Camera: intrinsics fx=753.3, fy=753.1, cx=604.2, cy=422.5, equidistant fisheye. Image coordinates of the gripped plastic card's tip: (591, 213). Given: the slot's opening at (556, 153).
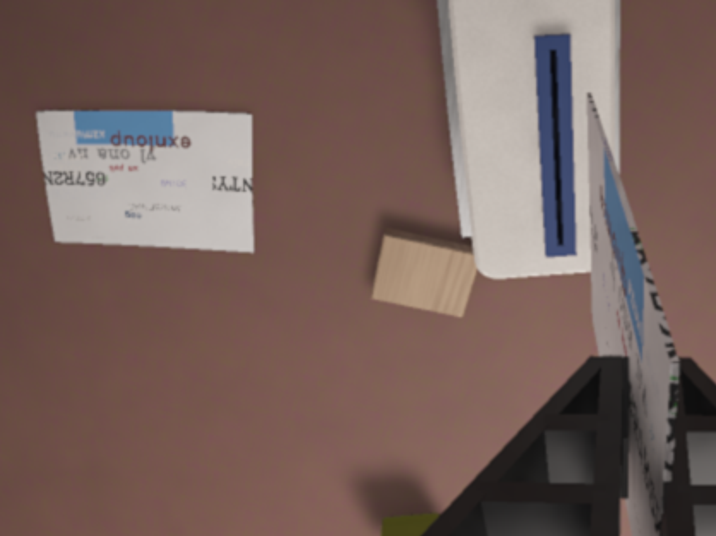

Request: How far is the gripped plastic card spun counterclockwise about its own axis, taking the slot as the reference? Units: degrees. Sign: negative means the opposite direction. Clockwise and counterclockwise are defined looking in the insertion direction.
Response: 0
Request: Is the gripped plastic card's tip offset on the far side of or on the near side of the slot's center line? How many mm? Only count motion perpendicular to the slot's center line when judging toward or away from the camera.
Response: 0.1 mm to the near side
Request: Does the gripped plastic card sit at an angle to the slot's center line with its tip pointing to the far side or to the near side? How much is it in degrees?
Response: 0°
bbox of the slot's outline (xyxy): [549, 51, 563, 244]
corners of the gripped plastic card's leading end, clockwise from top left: (586, 99), (591, 98), (596, 312), (592, 313)
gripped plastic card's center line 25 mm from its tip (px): (605, 274)
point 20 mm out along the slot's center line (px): (562, 185)
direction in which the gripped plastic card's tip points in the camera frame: [-0.12, -0.67, 0.73]
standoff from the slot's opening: 37.2 mm
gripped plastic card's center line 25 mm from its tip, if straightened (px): (605, 274)
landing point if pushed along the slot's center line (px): (576, 148)
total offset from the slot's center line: 5.1 mm
